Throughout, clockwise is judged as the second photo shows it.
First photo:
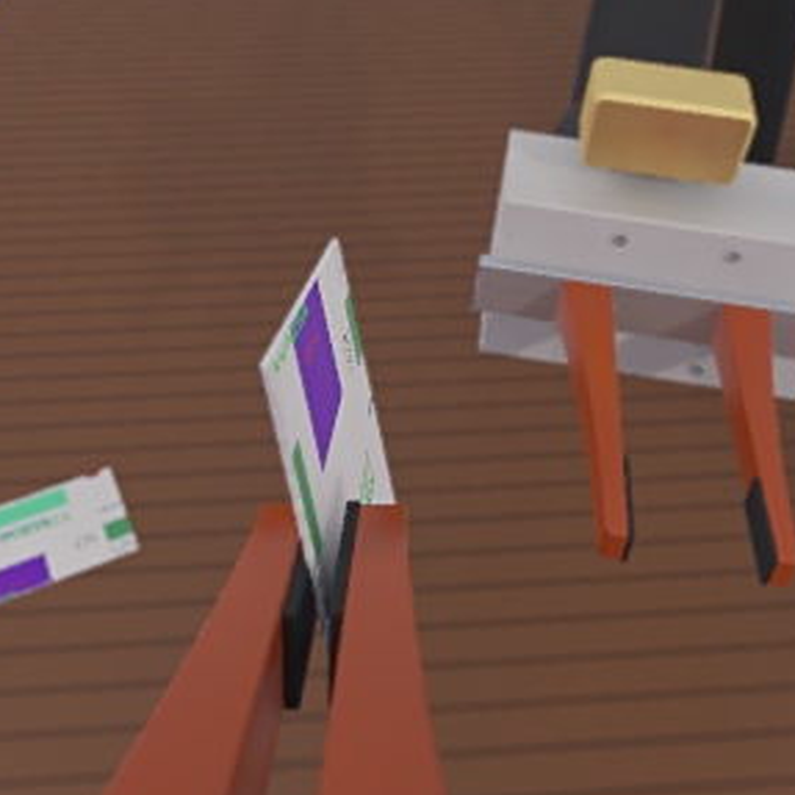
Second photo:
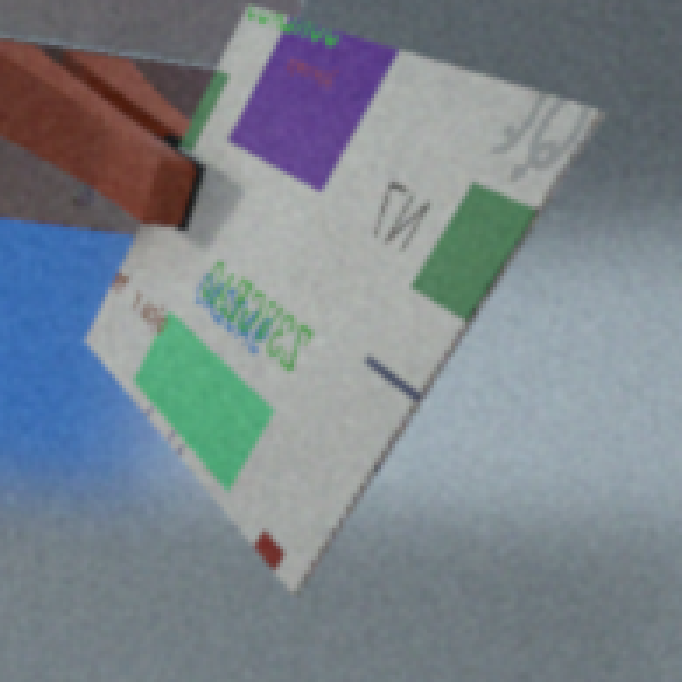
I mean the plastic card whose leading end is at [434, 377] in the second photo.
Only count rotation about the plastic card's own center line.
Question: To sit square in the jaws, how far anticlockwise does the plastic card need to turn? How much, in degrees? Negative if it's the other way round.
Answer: +11

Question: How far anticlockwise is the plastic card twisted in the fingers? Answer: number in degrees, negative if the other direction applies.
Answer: -11

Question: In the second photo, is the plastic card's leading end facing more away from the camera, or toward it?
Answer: toward
